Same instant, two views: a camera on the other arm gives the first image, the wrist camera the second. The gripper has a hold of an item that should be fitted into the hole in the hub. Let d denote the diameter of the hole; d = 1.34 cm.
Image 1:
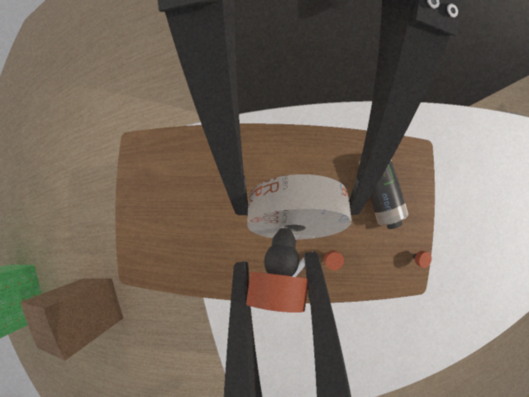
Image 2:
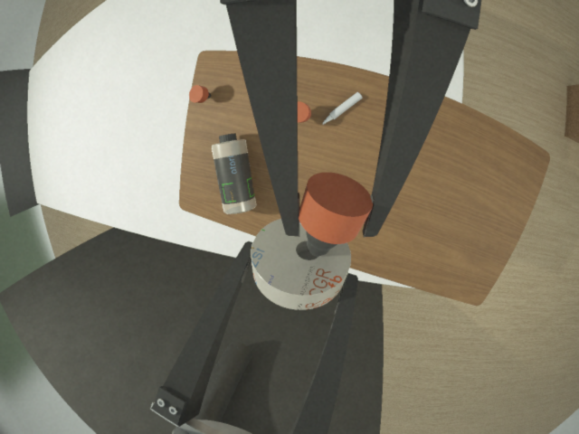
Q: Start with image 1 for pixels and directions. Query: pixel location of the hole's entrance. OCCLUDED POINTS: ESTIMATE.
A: (293, 228)

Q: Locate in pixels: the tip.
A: (285, 229)

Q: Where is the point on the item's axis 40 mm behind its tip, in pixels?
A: (275, 306)

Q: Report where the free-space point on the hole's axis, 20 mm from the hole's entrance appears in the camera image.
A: (294, 266)

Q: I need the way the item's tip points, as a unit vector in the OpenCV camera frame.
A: [0.13, -0.94, 0.32]

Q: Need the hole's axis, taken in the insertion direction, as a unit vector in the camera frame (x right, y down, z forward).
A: [0.00, -0.93, 0.37]

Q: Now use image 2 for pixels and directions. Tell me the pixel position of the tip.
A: (315, 252)

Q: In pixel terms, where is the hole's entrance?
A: (308, 250)

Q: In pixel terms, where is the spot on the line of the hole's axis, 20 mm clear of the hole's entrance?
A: (312, 223)

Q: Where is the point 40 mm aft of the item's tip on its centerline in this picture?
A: (340, 193)

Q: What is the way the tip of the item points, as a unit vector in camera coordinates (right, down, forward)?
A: [-0.22, 0.68, 0.70]

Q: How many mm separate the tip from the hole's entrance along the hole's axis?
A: 1 mm

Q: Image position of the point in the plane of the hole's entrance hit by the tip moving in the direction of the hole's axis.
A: (315, 252)

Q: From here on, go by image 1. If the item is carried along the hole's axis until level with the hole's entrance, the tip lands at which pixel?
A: (285, 228)

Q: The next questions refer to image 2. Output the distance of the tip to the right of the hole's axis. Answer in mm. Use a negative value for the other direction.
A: 4

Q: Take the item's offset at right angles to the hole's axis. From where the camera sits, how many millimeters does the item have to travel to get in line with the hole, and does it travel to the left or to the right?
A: 4 mm, to the left

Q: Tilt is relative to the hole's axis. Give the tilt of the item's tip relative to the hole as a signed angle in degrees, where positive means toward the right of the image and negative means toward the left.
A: -8°

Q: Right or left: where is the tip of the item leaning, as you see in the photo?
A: left

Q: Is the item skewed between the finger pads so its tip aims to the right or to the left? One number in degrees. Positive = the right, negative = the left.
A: -13

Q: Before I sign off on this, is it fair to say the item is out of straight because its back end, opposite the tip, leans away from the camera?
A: Yes

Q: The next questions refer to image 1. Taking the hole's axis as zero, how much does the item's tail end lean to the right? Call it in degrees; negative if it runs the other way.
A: -8

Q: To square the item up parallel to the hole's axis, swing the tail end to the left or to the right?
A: Right

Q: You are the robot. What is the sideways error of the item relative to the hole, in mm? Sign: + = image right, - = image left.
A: -4 mm

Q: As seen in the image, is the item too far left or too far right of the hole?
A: Too far left
